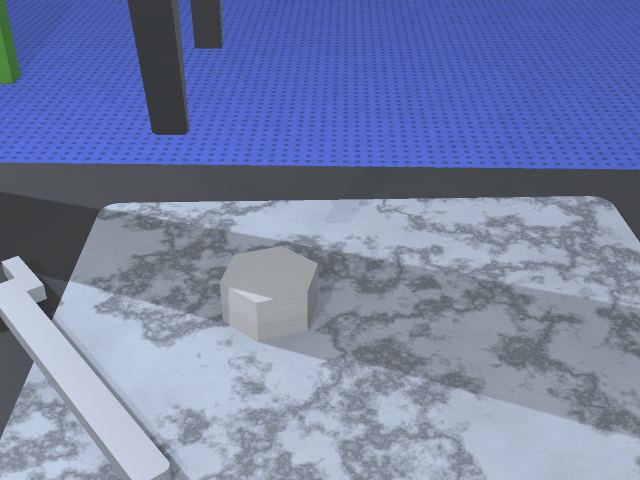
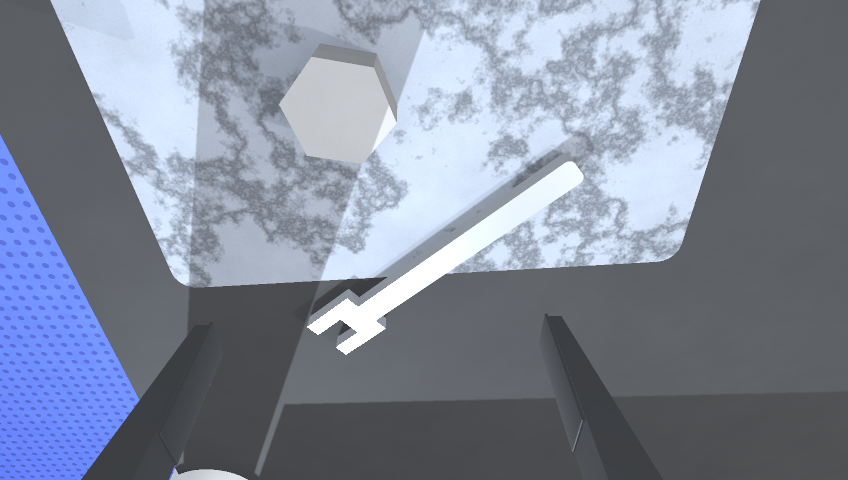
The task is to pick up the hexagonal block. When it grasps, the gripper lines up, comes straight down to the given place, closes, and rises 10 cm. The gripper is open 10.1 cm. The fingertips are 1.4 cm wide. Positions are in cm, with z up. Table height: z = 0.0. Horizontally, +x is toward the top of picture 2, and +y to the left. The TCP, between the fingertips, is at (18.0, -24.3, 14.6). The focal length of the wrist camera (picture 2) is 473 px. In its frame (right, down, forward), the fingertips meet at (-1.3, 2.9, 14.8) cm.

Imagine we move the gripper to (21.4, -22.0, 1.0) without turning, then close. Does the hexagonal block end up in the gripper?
Yes

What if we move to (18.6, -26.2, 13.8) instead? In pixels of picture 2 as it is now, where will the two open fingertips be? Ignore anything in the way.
(282, 303) and (595, 296)

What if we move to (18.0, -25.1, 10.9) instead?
(270, 264) and (537, 258)

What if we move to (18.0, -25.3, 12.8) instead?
(265, 297) and (557, 290)

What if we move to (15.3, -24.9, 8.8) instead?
(289, 284) and (515, 279)
